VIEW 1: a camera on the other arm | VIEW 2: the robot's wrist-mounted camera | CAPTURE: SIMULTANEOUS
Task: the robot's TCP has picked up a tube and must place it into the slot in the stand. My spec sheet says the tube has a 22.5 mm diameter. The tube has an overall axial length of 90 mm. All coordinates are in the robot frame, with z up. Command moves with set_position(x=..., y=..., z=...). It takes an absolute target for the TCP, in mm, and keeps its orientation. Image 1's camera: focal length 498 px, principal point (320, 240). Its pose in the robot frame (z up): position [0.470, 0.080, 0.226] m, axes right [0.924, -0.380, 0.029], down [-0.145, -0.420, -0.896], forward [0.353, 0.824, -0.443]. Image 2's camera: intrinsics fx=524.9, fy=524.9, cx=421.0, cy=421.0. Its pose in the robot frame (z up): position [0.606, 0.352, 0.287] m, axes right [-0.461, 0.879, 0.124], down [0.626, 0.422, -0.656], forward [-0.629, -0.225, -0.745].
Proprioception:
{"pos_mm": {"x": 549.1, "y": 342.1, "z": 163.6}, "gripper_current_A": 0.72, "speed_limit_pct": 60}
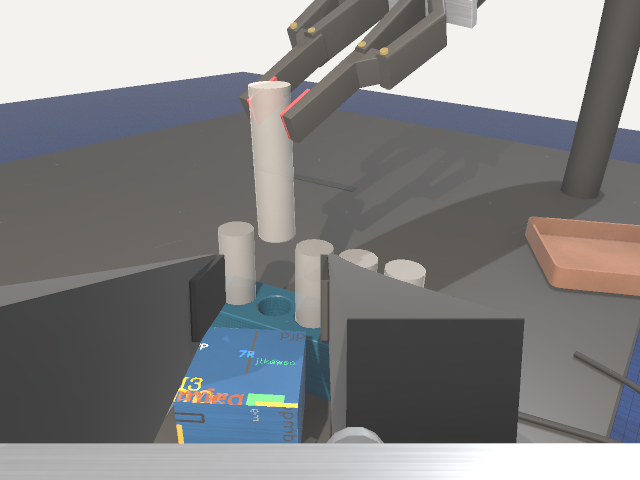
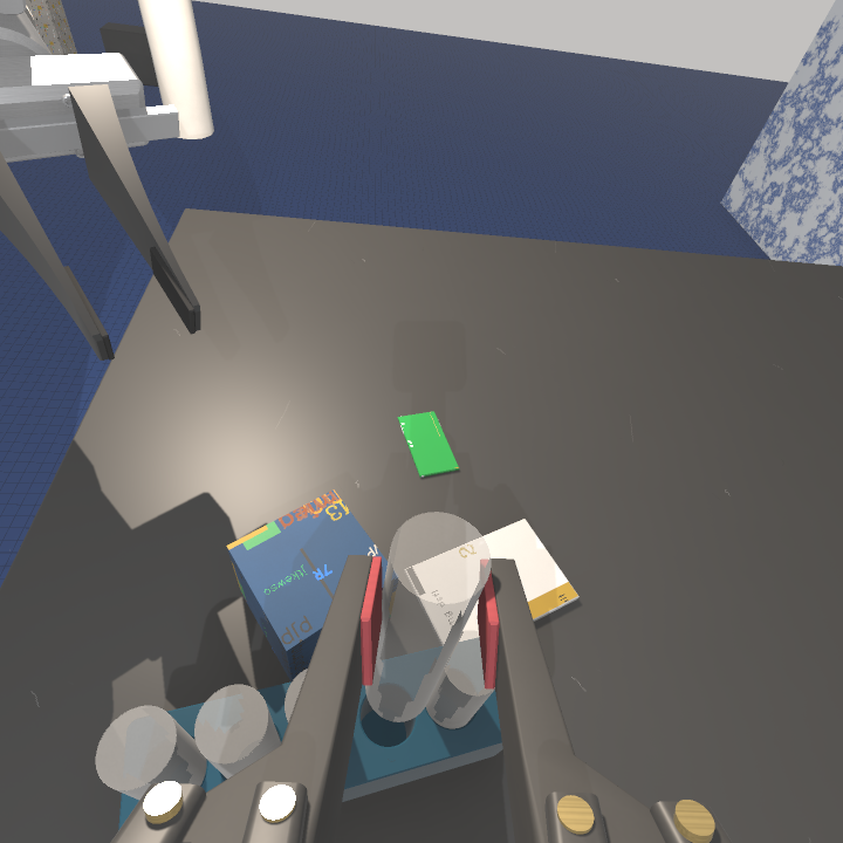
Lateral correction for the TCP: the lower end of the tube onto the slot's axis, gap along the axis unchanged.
set_position(x=546.9, y=341.6, z=163.6)
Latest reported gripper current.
0.72 A
